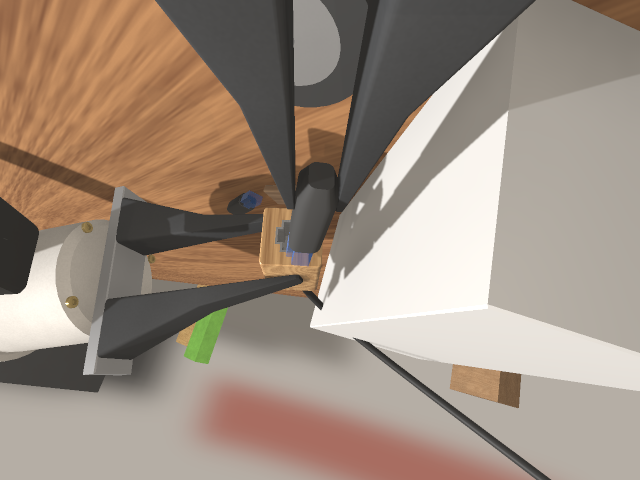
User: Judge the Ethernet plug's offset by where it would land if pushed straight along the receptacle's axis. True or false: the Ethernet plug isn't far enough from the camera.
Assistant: True
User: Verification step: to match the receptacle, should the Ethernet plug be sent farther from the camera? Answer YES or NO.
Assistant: YES
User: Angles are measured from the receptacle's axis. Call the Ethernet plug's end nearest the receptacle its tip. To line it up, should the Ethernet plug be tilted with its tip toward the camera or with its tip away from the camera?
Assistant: Tilt it 4° with its tip away from the camera.
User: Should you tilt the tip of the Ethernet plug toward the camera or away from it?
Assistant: away
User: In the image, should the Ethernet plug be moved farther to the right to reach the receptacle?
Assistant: No
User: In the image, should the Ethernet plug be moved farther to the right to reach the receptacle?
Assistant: No
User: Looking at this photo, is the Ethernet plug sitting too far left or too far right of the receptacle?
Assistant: It's sitting too far right.
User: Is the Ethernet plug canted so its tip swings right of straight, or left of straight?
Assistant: Left
